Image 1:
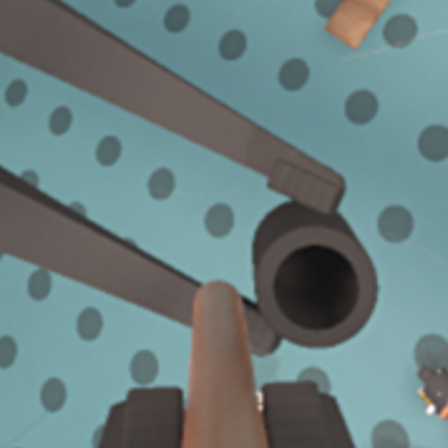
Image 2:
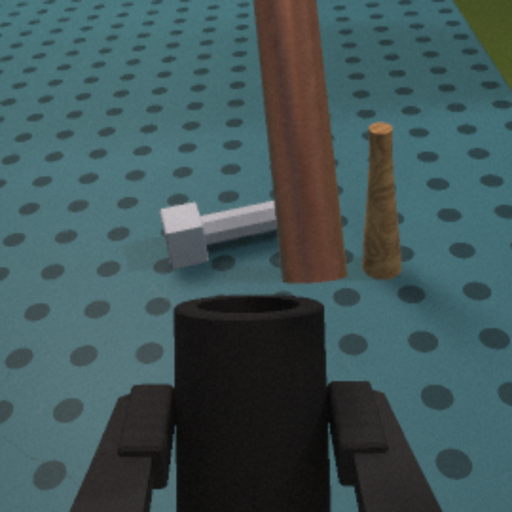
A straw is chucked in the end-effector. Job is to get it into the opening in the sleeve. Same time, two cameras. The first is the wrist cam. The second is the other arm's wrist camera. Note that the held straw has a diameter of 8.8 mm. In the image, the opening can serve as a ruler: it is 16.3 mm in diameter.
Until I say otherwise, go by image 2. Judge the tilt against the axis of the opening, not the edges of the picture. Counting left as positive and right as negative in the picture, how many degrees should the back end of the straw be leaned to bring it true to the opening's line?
-4.3°

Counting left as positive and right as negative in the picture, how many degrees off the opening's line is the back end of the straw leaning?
4.3°

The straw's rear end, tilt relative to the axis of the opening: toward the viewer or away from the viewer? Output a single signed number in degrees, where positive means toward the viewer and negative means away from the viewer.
0.4

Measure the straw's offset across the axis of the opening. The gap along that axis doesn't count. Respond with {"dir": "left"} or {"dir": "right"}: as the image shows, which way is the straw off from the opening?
{"dir": "right"}

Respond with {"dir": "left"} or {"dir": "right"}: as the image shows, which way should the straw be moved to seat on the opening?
{"dir": "left"}

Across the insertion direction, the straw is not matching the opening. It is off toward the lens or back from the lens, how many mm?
Toward the lens, 15.9 mm.

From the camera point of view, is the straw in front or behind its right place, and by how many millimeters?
In front, 15.9 mm
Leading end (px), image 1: (217, 304)
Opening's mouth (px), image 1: (316, 287)
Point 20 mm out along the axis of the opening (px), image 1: (325, 315)
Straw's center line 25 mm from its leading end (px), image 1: (219, 333)
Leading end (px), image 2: (314, 278)
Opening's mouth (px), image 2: (248, 304)
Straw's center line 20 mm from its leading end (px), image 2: (298, 131)
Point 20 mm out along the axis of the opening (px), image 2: (245, 176)
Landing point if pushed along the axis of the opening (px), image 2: (316, 321)
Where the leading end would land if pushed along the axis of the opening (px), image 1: (218, 296)

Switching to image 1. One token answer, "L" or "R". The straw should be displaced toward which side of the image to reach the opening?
R

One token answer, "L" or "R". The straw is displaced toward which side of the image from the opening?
L

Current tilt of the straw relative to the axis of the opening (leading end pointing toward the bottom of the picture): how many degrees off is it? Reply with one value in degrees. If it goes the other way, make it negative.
4.1

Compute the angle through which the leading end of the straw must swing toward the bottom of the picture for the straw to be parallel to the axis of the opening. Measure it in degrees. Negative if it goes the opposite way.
-4.1
